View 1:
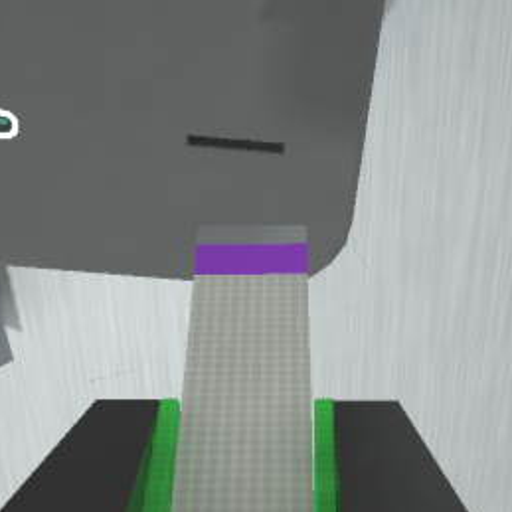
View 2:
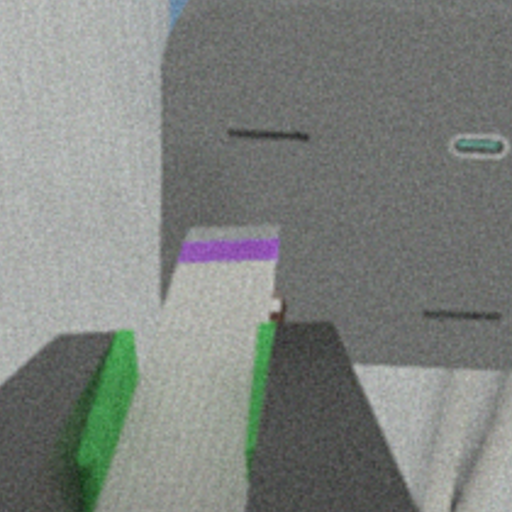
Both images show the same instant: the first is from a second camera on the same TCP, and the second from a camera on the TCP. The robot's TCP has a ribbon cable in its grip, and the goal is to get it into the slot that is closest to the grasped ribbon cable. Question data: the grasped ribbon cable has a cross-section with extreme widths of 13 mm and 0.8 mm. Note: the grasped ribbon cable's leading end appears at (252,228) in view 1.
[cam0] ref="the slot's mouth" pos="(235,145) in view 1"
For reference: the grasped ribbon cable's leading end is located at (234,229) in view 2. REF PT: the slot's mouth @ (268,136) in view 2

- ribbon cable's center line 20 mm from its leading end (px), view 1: (248,329)
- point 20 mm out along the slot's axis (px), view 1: (229,216)
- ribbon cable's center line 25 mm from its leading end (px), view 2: (212,325)
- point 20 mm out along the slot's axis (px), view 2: (260,190)
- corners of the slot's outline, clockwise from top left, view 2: (227,130), (309,134), (309,142), (227,138)
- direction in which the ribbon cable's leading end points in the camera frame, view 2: [0.01, -0.23, 0.97]
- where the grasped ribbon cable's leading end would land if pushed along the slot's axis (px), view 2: (250,150)
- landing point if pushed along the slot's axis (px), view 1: (258,128)
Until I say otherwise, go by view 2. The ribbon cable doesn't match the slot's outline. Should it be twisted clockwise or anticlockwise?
clockwise
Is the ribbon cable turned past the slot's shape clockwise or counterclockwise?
counterclockwise
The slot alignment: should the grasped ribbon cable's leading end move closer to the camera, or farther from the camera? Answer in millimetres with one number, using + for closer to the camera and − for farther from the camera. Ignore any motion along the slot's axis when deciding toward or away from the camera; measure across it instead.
3.1
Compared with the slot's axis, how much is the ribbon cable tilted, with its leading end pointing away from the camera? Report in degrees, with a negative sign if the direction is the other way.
2
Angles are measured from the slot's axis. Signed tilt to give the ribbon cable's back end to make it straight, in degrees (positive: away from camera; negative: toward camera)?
+2°
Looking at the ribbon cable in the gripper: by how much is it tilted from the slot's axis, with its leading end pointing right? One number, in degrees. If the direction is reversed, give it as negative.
1
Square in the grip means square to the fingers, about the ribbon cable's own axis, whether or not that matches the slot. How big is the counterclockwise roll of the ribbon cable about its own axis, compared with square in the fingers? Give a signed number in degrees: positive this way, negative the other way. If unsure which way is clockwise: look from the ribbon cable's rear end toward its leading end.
0
